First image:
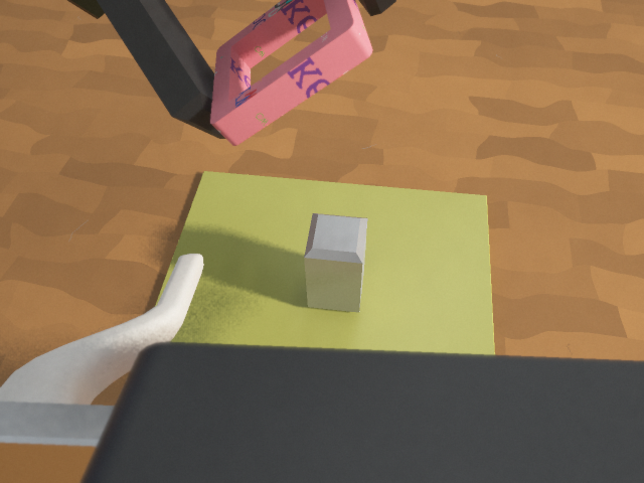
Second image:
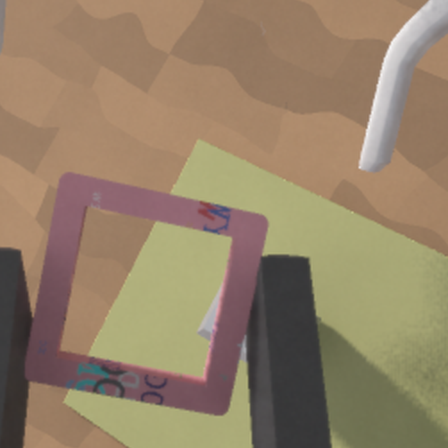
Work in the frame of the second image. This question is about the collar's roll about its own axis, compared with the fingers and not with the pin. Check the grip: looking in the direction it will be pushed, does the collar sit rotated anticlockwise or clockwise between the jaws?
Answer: It sits rotated clockwise between the jaws.

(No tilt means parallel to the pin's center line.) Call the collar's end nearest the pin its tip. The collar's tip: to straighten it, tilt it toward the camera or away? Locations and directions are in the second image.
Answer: Toward, by 33.1°.

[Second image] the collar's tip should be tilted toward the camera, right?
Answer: yes

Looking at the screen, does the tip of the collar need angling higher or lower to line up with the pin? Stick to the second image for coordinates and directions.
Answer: Lower

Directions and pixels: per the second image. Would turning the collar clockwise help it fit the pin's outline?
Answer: Yes.

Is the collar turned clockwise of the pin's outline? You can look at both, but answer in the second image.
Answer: No.

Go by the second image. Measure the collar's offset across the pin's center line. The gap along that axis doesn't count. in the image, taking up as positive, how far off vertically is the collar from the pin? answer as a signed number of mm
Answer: -1.5 mm

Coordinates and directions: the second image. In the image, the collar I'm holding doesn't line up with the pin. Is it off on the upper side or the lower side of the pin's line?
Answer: lower

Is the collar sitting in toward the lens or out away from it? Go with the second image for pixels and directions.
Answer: in

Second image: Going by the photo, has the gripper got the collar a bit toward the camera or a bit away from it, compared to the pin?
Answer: A bit toward the camera, 8.5 mm.
